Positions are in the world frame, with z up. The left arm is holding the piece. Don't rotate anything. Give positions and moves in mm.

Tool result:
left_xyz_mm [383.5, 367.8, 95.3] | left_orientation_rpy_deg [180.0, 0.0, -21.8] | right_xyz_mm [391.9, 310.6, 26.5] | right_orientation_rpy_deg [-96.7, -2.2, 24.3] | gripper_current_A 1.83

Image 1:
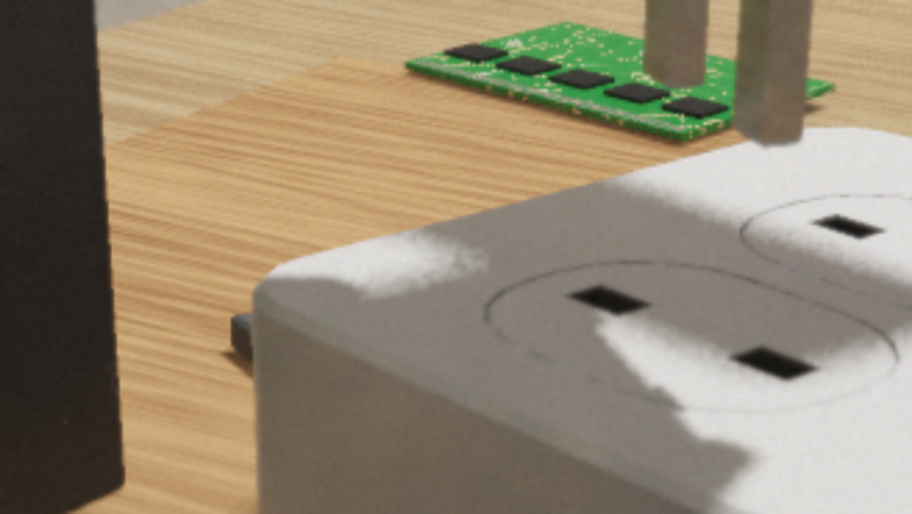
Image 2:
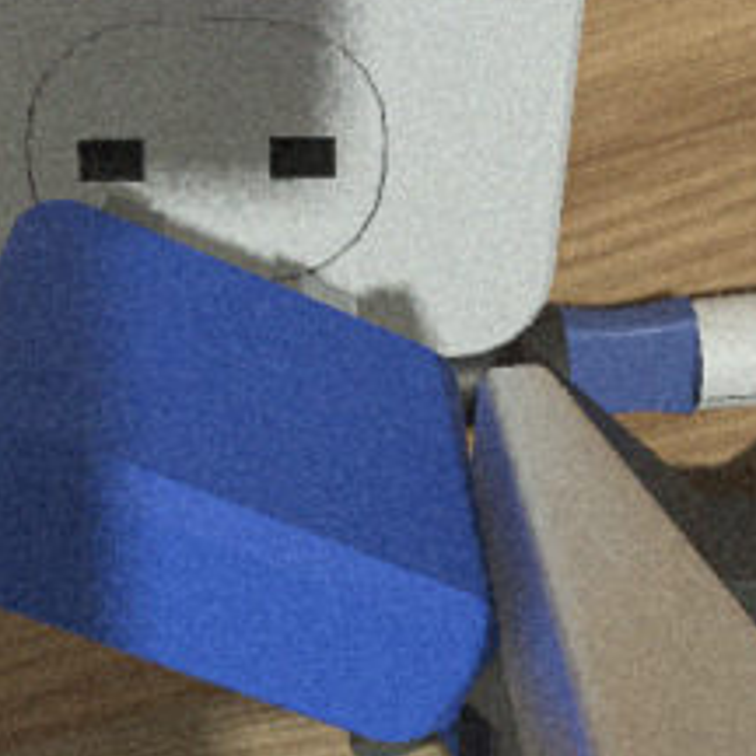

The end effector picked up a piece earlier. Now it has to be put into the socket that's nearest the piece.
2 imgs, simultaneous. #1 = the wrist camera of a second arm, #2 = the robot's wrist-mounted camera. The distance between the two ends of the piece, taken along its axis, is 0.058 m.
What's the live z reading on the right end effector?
26.5 mm
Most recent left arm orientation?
[180.0, 0.0, -21.8]
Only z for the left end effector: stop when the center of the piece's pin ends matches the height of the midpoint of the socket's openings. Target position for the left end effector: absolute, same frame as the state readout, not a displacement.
[383.5, 367.8, 72.9]
